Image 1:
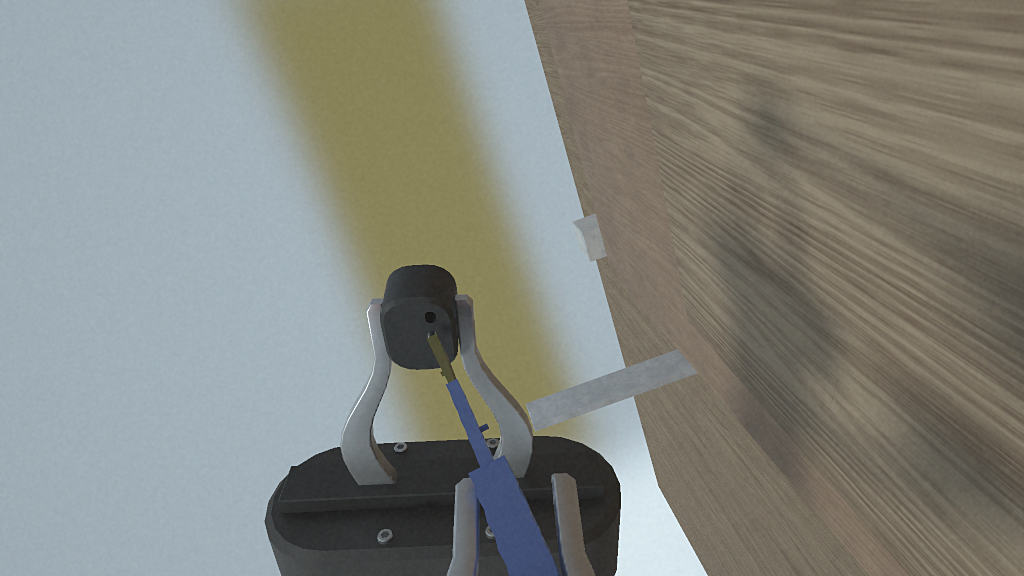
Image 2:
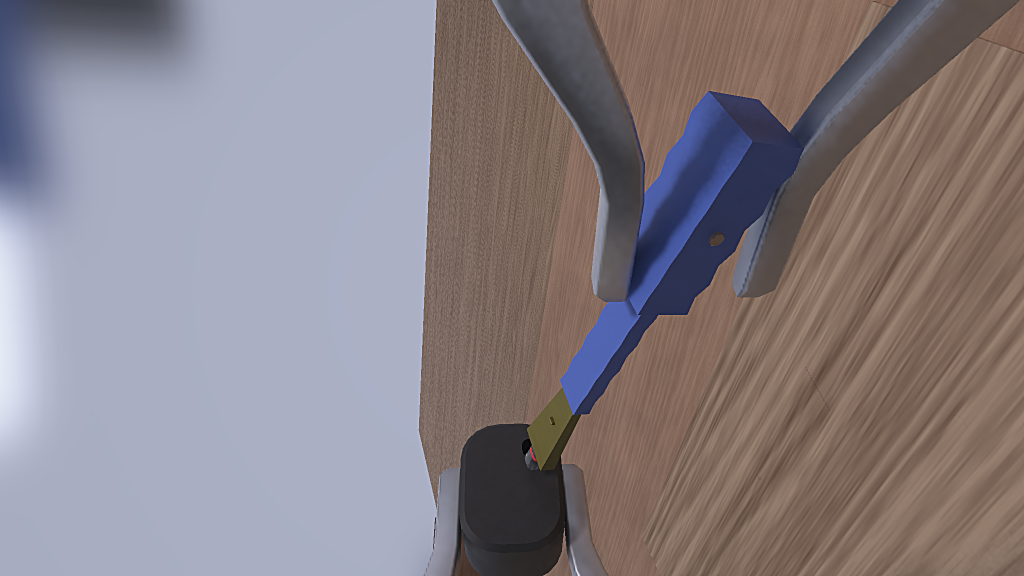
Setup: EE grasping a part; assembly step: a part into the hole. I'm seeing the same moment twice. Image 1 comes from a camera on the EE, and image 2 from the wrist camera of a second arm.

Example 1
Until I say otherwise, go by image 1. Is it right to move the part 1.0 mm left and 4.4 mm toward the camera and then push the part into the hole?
No. Swing the part's rear end 18° left and 5° away from the camera, pivoting on its leading end. Turn it 14° clockwise, as seen from its rear end. Then make that move, and push it straight in.

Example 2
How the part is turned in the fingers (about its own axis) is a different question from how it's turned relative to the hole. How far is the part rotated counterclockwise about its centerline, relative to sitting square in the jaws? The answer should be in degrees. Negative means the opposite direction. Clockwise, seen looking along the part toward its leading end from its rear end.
15
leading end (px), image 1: (432, 335)
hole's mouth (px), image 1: (430, 317)
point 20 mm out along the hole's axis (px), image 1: (424, 369)
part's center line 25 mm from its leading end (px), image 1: (458, 396)
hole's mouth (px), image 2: (529, 447)
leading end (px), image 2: (531, 462)
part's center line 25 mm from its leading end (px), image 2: (579, 389)
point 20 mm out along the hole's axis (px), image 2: (529, 392)
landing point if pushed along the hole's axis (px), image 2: (531, 468)
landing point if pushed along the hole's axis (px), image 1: (432, 330)
